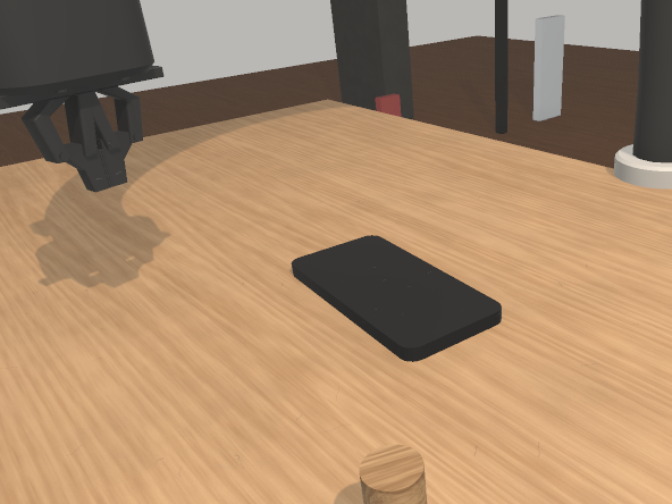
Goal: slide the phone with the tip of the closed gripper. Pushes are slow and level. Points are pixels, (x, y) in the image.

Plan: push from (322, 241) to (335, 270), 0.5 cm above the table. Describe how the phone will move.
It slides, and turns counterclockwise by about 10° (seen from above).

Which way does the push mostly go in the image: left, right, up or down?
down
